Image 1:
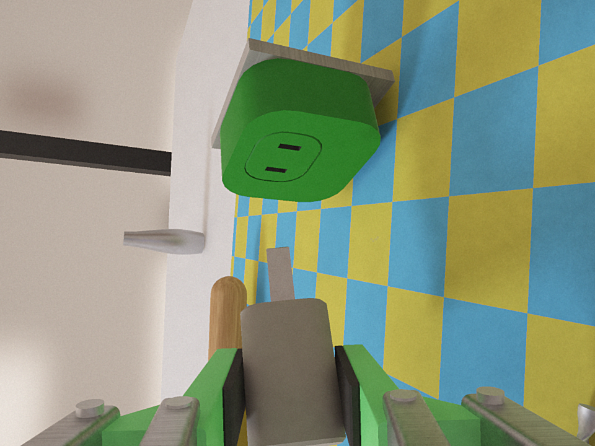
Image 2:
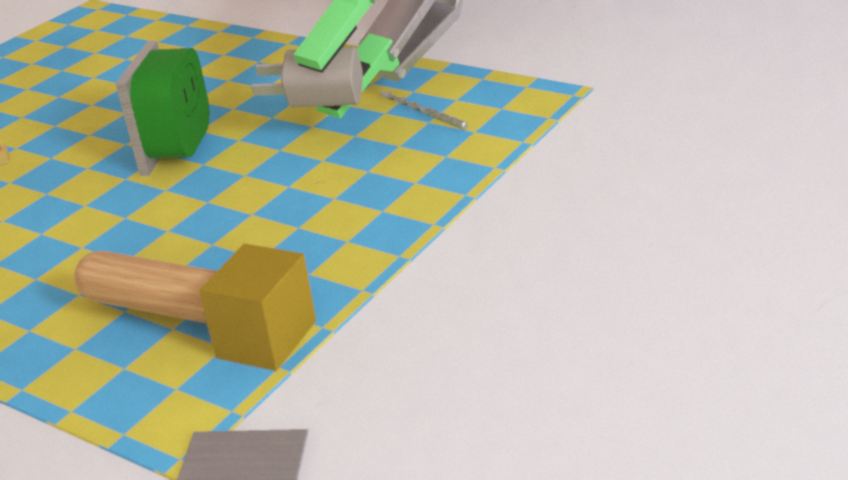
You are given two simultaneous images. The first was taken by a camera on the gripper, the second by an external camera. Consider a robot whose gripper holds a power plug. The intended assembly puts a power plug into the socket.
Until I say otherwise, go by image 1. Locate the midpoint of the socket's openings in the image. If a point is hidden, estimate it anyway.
[282, 158]

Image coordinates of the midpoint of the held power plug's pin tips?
[278, 257]

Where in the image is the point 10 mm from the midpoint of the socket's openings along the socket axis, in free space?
[285, 185]

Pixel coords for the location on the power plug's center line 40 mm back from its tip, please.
[293, 405]

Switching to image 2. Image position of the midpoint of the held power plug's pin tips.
[254, 80]

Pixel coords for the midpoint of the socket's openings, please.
[189, 89]

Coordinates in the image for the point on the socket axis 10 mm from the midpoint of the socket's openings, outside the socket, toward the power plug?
[209, 89]

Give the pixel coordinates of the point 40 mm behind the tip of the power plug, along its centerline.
[337, 76]

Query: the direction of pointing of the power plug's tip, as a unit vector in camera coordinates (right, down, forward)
[-0.99, 0.02, 0.14]

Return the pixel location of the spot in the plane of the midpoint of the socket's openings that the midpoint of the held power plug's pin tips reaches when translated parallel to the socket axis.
[186, 83]

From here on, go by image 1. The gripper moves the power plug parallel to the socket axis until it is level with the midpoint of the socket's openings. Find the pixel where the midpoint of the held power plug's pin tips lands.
[268, 159]

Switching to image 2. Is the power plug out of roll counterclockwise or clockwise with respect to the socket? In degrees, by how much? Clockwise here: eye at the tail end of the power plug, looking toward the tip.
Counterclockwise, 21.3°

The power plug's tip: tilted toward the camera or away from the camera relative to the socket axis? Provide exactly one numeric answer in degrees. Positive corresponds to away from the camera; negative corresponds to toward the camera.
0.0

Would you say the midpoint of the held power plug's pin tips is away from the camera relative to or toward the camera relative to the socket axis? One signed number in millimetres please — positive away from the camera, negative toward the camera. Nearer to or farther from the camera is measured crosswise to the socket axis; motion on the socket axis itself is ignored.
-3.1

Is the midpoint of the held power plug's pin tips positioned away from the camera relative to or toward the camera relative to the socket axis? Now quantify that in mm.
Toward, 3.1 mm

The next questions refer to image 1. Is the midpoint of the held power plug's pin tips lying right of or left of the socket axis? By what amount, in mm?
Left, 4.5 mm

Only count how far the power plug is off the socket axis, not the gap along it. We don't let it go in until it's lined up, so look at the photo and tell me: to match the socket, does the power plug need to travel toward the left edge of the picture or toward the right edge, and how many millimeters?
Toward the right edge, 4.5 mm
